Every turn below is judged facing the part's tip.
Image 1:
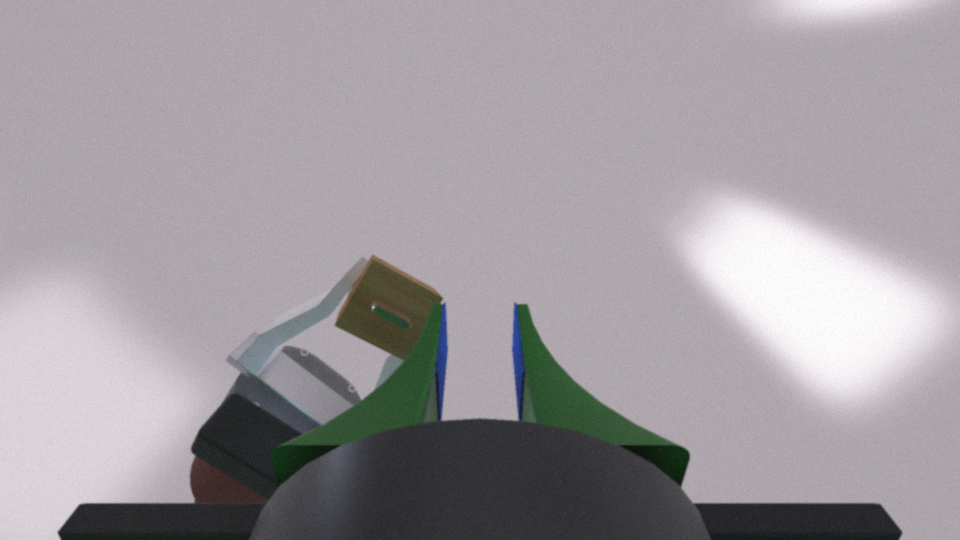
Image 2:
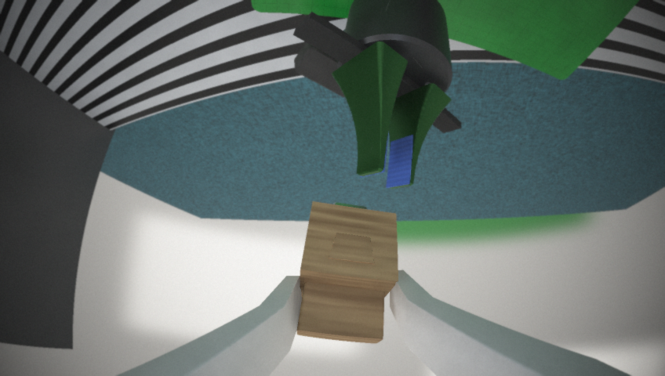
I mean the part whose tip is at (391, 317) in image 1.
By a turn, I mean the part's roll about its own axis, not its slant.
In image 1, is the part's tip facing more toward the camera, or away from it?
toward
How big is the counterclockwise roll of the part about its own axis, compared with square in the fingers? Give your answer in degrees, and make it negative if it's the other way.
10
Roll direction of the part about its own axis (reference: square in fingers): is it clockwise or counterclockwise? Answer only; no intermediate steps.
counterclockwise
